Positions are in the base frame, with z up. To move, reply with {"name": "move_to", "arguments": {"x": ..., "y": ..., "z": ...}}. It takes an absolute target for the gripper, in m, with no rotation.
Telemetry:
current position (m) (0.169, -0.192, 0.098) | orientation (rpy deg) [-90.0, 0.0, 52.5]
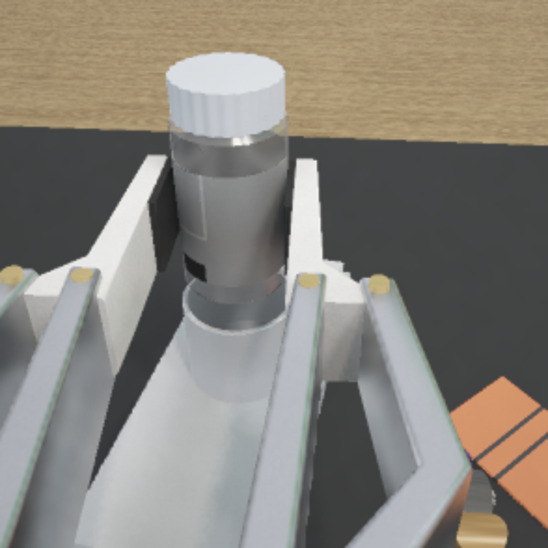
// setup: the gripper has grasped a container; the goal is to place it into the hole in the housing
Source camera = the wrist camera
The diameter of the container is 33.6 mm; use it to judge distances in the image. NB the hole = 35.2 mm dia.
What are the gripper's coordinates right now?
(0.169, -0.192, 0.098)
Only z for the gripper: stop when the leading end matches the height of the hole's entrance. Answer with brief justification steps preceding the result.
Now at (0.169, -0.192, 0.098)
Move by (0.000, 0.000, -0.010)
x: 0.169 + 0.000 = 0.169
y: -0.192 + 0.000 = -0.192
z: 0.098 - 0.010 = 0.088
=> {"name": "move_to", "arguments": {"x": 0.169, "y": -0.192, "z": 0.088}}
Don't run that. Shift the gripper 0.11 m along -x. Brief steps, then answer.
Now at (0.169, -0.192, 0.098)
Move by (-0.110, 0.000, 0.000)
x: 0.169 - 0.110 = 0.059
y: -0.192 + 0.000 = -0.192
z: 0.098 + 0.000 = 0.098
=> {"name": "move_to", "arguments": {"x": 0.059, "y": -0.192, "z": 0.098}}
